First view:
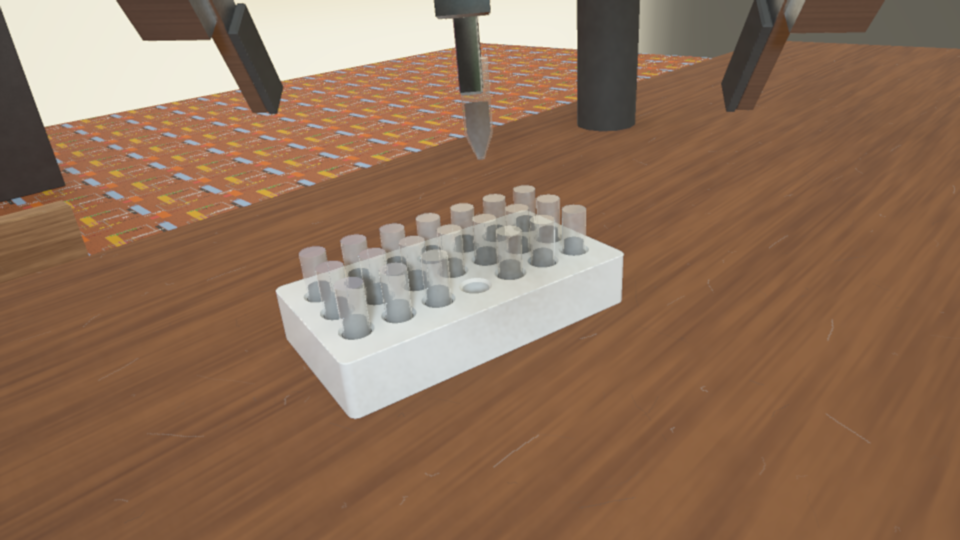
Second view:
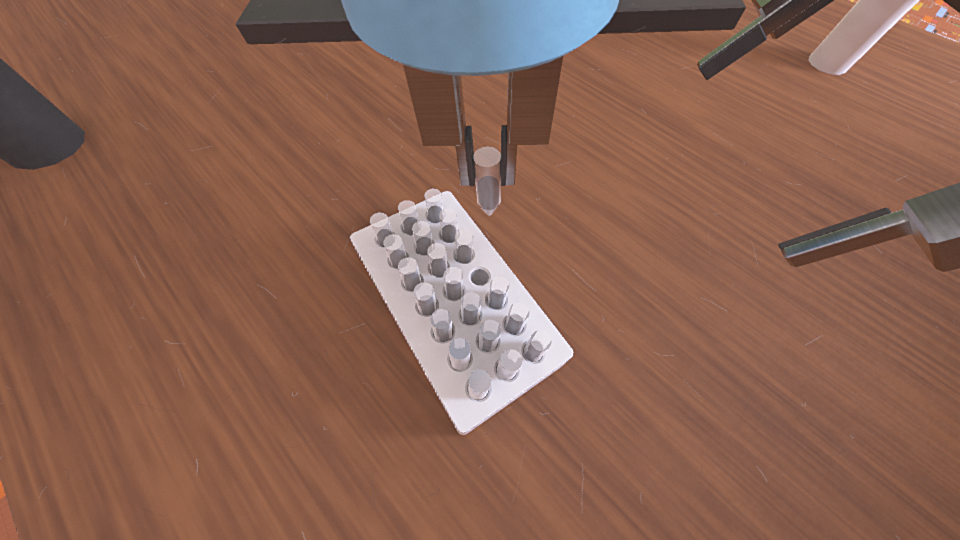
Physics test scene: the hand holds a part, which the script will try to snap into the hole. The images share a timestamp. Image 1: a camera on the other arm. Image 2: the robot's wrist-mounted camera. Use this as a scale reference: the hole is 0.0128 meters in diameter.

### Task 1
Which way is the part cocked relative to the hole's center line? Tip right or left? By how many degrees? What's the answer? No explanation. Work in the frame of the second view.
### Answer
right, 5 deg

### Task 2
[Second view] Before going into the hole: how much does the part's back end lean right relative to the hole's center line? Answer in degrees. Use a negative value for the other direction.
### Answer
-5

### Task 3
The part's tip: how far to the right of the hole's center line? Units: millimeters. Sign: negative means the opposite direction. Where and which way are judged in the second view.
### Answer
+1.9

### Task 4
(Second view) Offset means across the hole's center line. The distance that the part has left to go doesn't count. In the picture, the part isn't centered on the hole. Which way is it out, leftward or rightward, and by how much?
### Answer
Rightward, 1.9 mm

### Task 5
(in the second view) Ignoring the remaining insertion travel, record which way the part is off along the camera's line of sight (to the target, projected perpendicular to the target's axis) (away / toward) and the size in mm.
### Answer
Away, 6.3 mm

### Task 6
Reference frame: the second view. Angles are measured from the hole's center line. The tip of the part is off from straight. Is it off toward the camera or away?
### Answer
away

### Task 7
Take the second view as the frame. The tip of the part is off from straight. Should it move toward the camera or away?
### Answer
toward

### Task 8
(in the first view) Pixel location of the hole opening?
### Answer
x=475, y=285

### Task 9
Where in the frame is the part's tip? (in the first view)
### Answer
x=481, y=158

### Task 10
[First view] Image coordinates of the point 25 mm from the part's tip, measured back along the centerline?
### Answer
x=475, y=98

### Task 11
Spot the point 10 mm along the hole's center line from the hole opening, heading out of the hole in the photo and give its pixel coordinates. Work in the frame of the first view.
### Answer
x=474, y=266

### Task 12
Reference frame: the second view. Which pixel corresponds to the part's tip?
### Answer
x=489, y=213

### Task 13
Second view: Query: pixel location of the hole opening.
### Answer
x=479, y=276

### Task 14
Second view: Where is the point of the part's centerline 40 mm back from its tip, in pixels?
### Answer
x=487, y=156

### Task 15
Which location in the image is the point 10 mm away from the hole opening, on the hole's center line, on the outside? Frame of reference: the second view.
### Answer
x=480, y=269

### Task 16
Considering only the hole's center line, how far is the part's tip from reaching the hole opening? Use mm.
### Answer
61.6 mm

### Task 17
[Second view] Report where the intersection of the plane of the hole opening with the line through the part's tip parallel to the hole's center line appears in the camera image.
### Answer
x=483, y=268

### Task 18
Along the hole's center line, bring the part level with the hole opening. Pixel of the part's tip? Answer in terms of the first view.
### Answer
x=488, y=287
